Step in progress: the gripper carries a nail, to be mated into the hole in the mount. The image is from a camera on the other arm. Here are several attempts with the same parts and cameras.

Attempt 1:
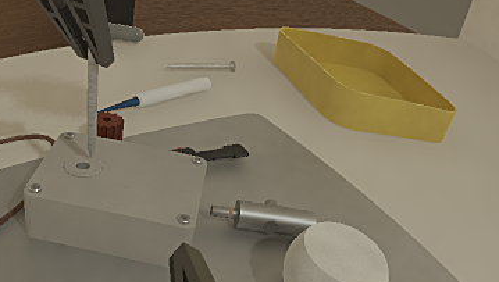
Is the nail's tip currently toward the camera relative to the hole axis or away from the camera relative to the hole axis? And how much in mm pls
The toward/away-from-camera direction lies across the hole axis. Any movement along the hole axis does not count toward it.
Away, 4.1 mm
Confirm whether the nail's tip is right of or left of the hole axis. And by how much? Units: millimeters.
Right, 3.8 mm
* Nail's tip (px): x=91, y=157
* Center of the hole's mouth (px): x=83, y=164

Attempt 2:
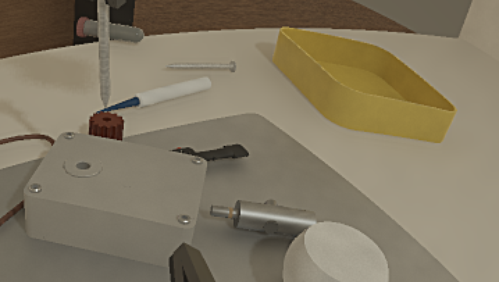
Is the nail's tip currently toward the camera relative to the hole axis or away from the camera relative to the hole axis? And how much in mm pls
Away, 8.0 mm
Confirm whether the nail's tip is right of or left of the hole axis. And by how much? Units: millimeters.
Right, 9.4 mm
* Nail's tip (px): x=105, y=107
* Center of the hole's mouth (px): x=83, y=164

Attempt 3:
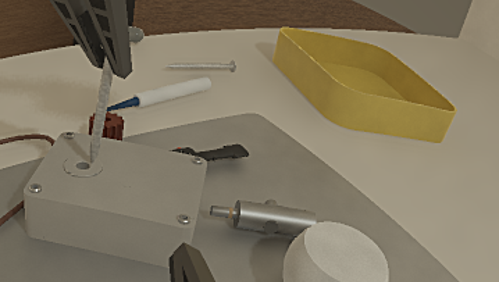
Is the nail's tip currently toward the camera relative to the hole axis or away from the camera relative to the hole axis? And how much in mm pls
Away, 1.3 mm
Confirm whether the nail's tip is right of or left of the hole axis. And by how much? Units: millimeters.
Right, 4.5 mm
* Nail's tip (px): x=92, y=163
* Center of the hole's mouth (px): x=83, y=164

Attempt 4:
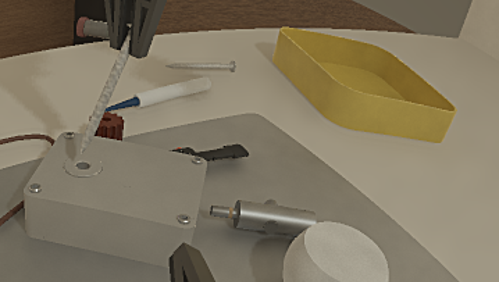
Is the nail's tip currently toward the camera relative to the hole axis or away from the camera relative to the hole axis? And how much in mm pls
Toward, 3.8 mm
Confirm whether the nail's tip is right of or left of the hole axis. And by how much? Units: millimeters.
Left, 1.2 mm
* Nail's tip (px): x=80, y=153
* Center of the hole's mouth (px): x=83, y=164

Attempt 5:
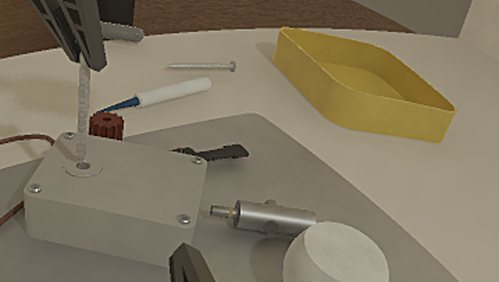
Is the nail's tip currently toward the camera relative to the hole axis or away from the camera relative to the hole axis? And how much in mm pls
Toward, 0.8 mm
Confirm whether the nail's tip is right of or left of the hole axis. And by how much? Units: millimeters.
Left, 1.0 mm
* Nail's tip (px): x=81, y=163
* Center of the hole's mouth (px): x=83, y=164

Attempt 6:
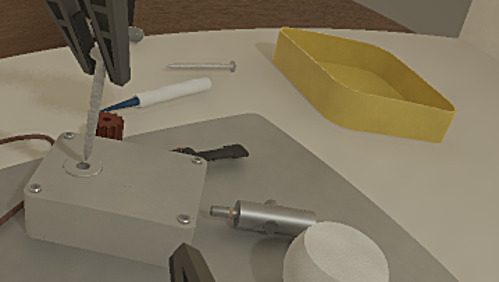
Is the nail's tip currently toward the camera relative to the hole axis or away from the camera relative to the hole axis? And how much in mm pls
Away, 0.1 mm
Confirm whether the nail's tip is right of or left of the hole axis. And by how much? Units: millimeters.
Right, 1.4 mm
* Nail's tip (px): x=86, y=160
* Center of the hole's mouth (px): x=83, y=164

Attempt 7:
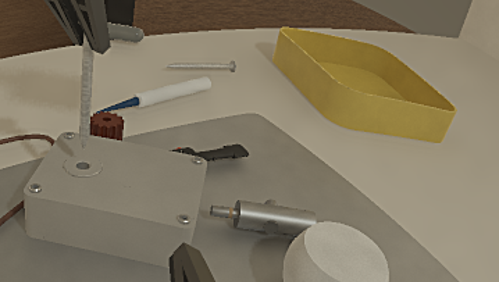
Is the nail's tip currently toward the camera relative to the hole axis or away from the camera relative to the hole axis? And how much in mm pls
0.0 mm
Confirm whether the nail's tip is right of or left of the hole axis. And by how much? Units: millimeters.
0.0 mm
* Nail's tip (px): x=83, y=149
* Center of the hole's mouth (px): x=83, y=164

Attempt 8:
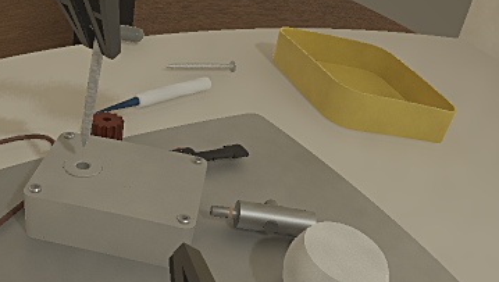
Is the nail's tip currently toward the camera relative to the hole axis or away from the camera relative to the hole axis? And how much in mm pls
Away, 4.3 mm
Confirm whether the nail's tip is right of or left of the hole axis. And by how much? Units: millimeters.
Left, 0.2 mm
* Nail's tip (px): x=83, y=146
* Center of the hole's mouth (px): x=83, y=164
